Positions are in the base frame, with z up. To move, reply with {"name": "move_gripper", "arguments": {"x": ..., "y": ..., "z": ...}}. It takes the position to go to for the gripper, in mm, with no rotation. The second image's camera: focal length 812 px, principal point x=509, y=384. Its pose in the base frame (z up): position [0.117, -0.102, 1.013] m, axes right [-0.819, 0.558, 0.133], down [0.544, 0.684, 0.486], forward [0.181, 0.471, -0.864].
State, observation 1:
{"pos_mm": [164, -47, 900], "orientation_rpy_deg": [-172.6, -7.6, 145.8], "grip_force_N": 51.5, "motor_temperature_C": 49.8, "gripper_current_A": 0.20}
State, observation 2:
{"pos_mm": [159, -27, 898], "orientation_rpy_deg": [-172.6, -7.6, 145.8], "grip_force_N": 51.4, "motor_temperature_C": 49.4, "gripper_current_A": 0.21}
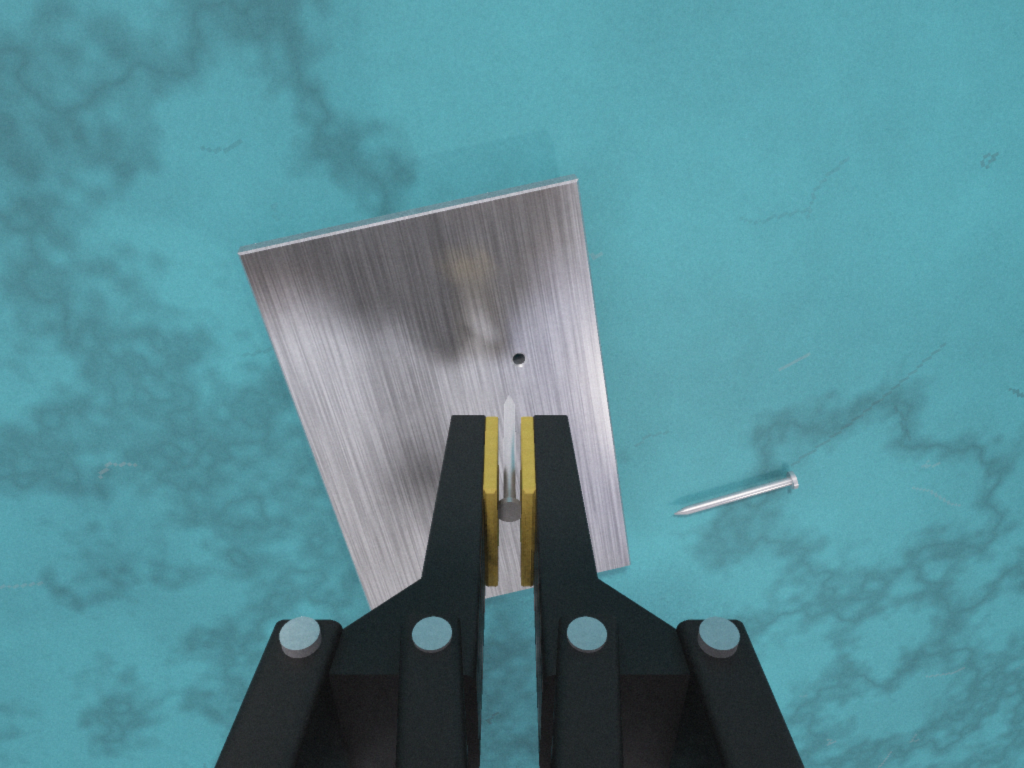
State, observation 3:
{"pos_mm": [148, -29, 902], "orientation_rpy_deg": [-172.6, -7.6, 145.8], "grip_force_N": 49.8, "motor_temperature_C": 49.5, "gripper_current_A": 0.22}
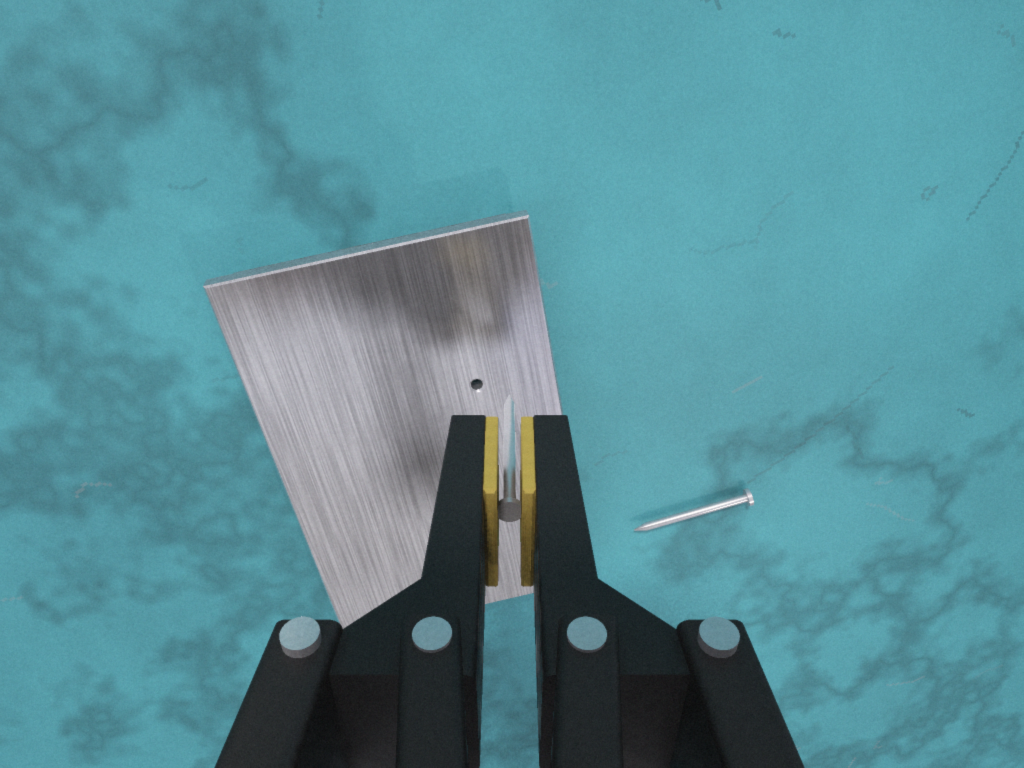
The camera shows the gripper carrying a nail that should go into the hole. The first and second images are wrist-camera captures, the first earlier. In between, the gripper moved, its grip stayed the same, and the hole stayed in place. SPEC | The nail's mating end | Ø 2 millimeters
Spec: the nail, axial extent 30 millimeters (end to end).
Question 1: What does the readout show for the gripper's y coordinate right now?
-29
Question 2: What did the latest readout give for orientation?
[-172.6, -7.6, 145.8]
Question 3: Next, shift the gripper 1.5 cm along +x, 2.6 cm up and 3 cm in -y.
{"name": "move_gripper", "arguments": {"x": 163, "y": -59, "z": 928}}
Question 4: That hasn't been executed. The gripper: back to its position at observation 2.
{"name": "move_gripper", "arguments": {"x": 159, "y": -27, "z": 898}}
